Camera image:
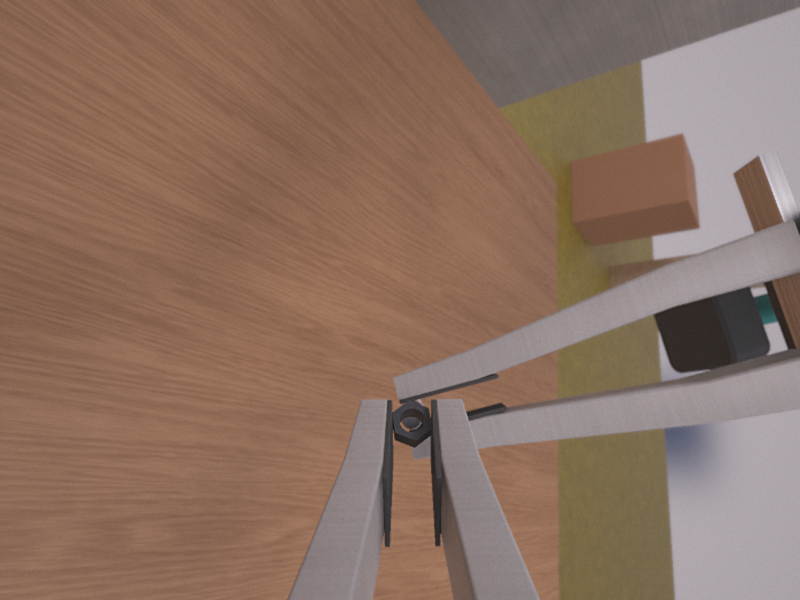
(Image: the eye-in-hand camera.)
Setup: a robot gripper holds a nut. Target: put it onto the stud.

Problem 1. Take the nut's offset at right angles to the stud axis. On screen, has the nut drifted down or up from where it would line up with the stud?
Down
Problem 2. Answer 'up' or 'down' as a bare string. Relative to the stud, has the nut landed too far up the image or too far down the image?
down
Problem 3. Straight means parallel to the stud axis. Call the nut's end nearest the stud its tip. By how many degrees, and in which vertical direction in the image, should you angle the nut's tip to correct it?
29° up
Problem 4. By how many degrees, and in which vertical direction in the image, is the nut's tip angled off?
29° down
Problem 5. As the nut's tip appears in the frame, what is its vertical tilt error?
Tip tilted down
